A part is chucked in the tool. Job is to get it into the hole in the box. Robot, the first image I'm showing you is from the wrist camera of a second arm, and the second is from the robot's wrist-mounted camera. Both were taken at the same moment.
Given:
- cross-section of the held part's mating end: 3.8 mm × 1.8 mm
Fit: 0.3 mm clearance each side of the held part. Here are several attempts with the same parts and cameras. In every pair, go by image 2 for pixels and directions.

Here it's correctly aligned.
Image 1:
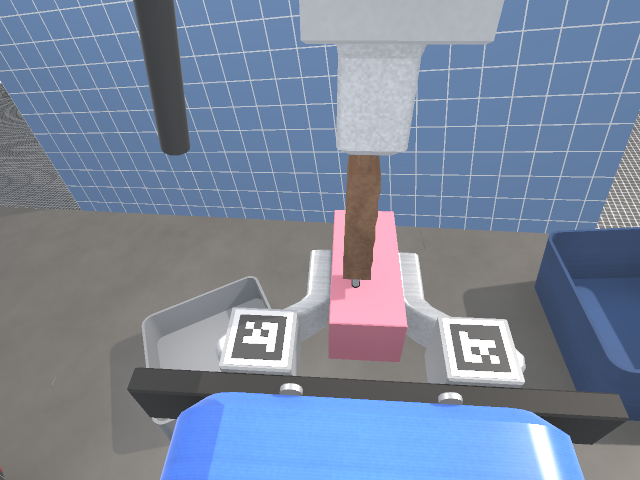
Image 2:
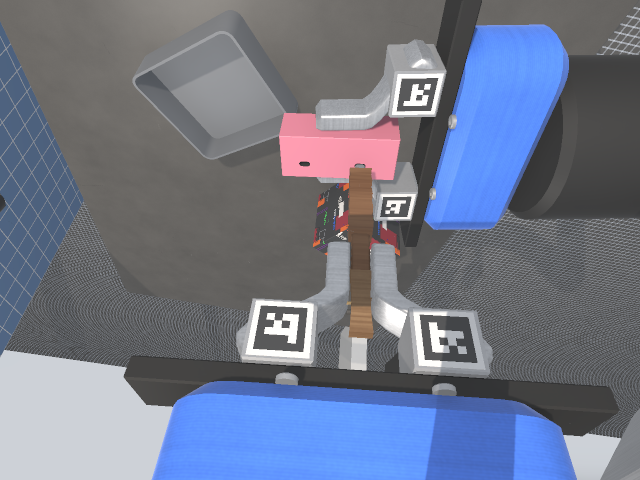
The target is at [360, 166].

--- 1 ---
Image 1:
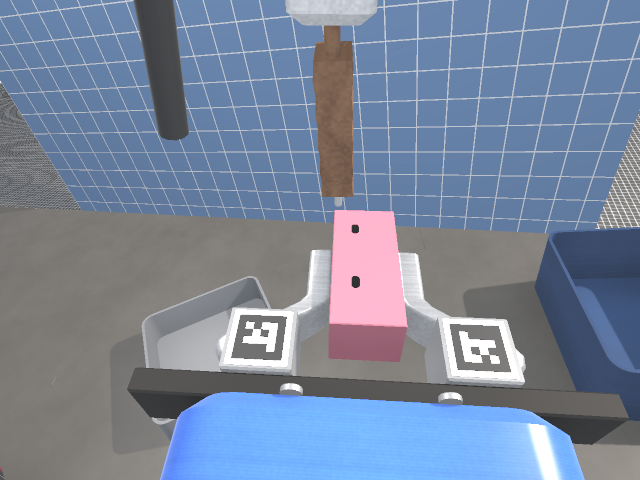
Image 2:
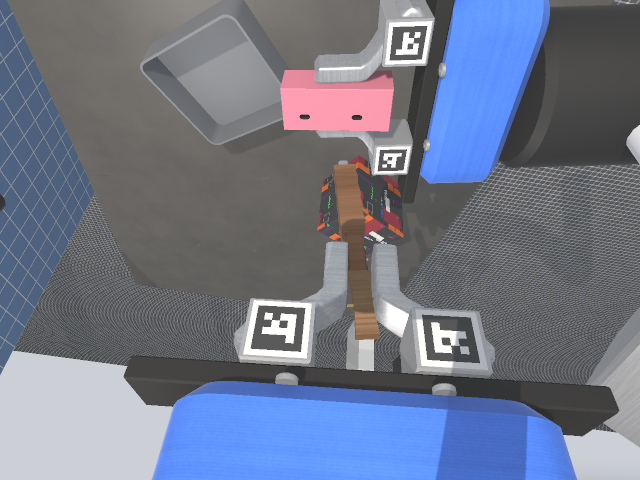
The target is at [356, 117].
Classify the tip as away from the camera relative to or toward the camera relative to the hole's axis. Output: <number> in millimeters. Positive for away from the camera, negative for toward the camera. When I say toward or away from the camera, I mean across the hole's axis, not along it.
5
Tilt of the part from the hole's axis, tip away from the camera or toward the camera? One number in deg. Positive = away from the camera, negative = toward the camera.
-3
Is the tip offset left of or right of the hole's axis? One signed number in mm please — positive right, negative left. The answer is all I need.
-5
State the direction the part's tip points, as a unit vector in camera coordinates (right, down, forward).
[-0.05, -0.77, 0.64]

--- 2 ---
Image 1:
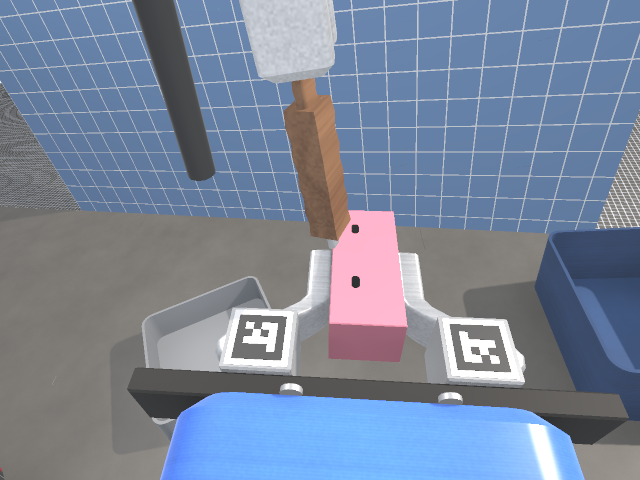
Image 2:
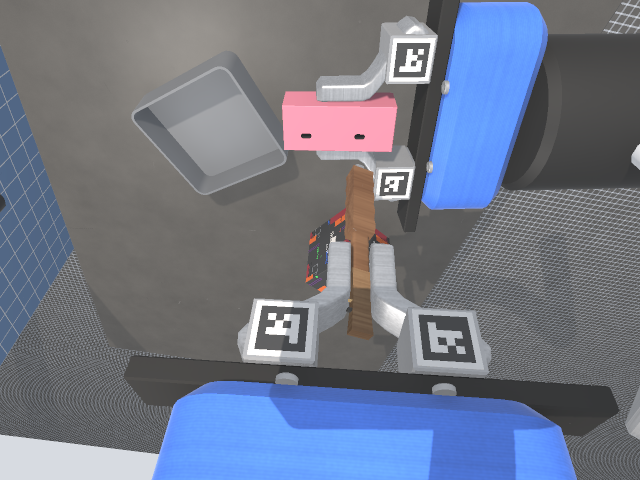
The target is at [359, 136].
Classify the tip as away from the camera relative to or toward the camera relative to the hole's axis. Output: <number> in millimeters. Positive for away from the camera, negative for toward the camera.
6
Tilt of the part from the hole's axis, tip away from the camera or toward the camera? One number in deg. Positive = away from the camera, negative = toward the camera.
-9
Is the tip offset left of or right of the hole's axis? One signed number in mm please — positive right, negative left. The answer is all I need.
-1
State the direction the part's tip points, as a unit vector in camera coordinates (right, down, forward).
[0.07, -0.74, 0.67]

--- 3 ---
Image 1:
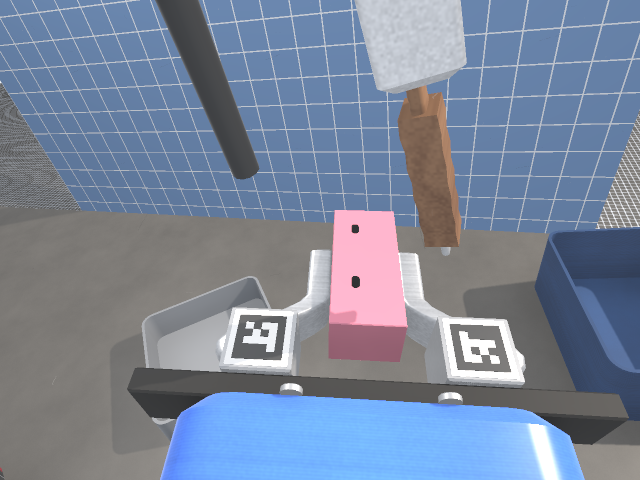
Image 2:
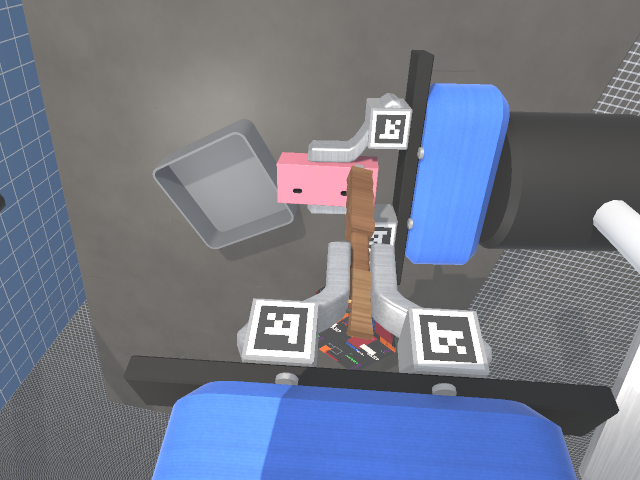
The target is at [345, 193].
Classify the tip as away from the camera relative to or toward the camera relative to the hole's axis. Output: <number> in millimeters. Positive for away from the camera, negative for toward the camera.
-20
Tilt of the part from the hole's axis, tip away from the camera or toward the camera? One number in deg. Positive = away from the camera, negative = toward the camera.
-18
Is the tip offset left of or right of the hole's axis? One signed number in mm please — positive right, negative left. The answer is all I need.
6
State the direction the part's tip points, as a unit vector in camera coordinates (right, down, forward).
[0.07, -0.74, 0.67]

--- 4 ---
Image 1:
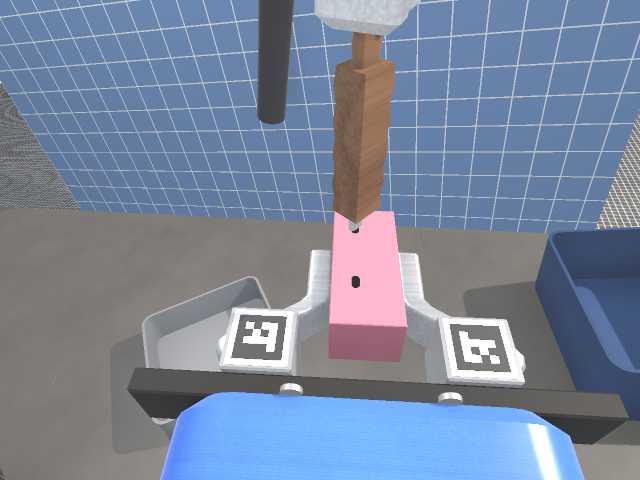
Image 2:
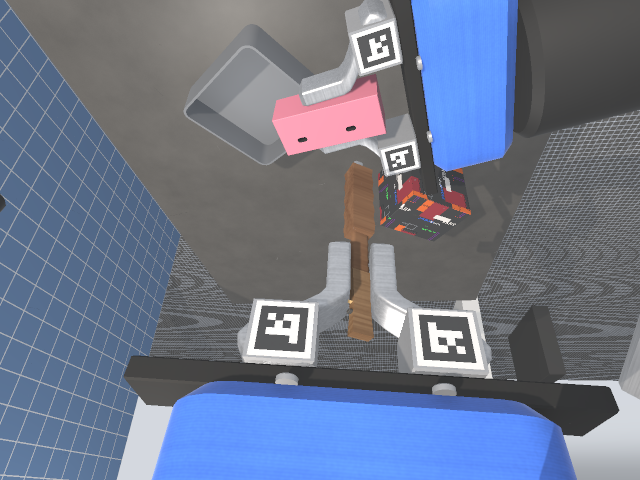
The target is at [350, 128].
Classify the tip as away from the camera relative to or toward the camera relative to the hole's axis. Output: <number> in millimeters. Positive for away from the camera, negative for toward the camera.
1
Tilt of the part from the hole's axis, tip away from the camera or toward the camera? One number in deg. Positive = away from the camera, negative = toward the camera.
0
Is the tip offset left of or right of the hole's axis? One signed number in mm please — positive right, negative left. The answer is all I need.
3
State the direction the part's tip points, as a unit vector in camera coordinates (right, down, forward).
[0.06, -0.76, 0.65]

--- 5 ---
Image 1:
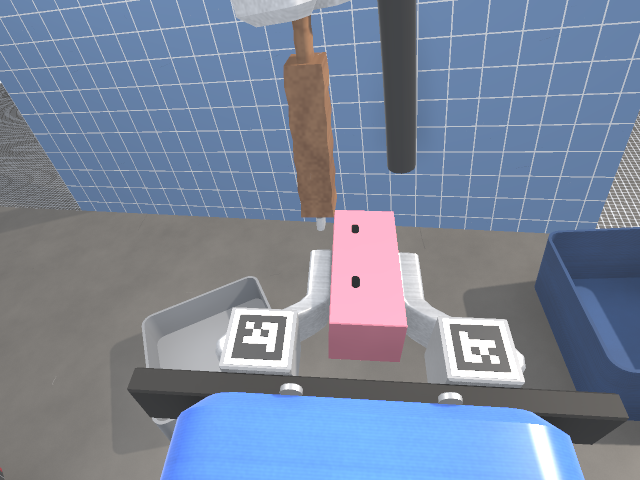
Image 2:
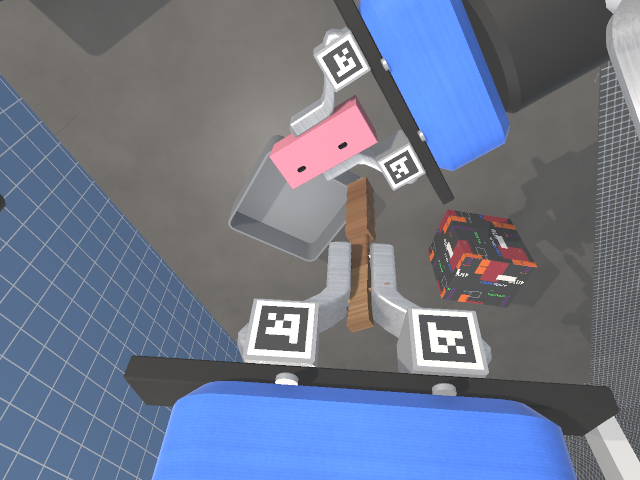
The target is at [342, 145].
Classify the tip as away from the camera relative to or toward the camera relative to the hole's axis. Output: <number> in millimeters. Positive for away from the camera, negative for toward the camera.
6
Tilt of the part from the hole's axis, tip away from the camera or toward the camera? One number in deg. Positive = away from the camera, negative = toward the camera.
-6
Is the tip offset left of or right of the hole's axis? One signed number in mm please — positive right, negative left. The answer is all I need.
7
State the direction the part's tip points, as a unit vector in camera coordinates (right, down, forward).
[0.09, -0.63, 0.77]
